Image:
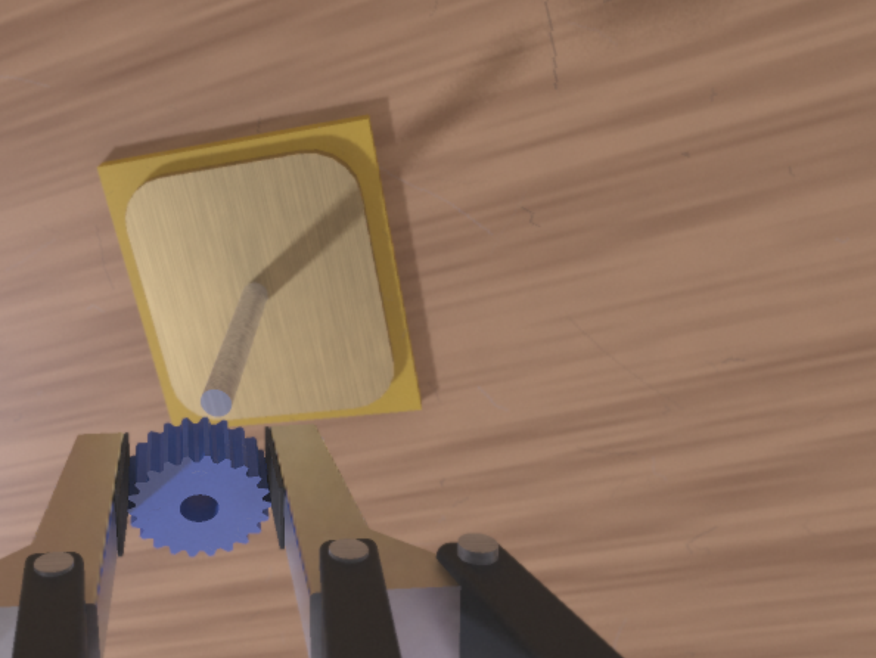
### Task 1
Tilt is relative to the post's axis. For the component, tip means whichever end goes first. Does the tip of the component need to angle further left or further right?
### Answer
Further right

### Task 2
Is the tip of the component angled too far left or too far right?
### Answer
Too far left

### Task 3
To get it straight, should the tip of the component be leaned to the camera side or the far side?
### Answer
Lean it 4° to the far side.

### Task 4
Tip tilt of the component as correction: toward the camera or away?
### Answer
As correction, the tip should be tilted 4° away from the camera.

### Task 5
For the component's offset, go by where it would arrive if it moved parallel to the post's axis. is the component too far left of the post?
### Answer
no

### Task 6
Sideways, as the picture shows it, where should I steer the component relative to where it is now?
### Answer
Further left

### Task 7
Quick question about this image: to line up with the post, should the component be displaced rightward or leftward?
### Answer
It should be displaced leftward.

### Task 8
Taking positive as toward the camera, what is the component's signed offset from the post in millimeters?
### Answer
-1.9 mm
